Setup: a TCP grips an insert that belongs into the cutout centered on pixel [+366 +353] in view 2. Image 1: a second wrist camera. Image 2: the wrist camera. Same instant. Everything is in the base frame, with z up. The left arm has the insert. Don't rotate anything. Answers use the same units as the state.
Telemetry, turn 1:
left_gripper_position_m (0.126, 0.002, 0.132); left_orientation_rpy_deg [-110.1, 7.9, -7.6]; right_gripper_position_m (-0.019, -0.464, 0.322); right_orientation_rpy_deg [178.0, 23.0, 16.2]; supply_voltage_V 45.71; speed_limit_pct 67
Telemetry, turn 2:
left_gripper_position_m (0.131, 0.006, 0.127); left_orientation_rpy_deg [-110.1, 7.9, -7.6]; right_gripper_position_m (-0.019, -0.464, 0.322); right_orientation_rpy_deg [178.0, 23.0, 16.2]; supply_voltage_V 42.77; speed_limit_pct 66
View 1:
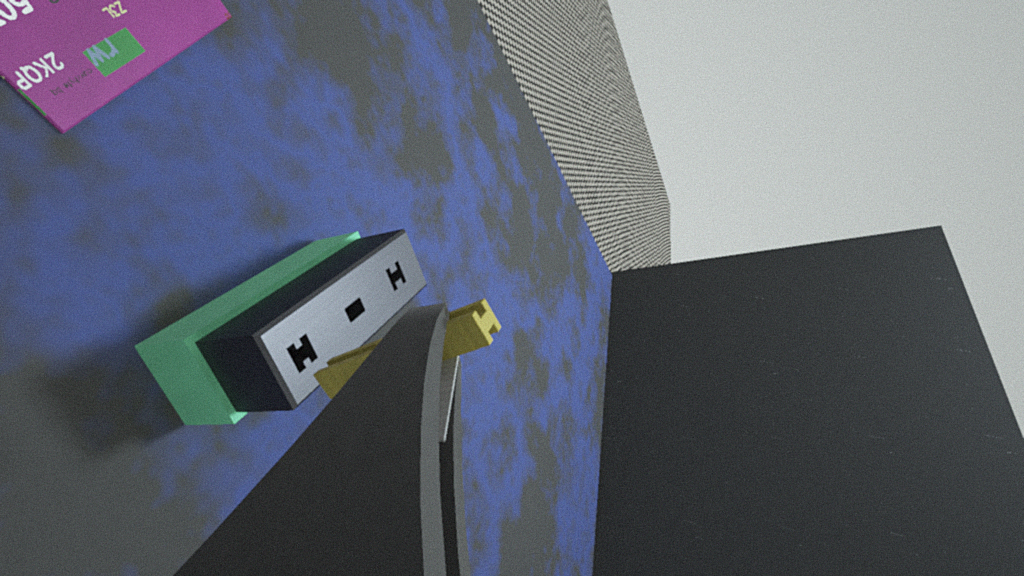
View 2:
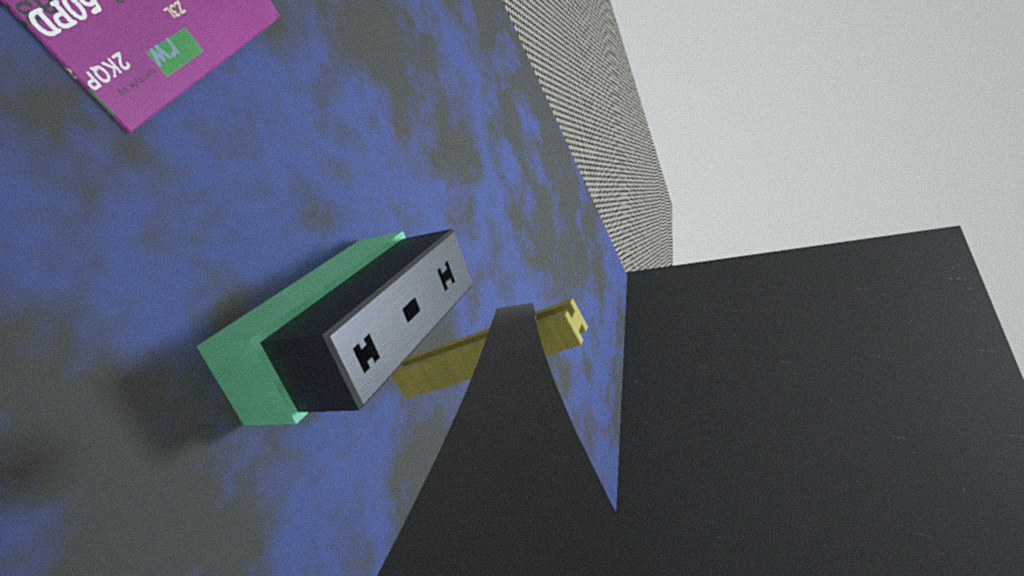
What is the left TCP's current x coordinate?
0.131 m
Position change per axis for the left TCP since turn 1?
(0.005, 0.004, -0.005)
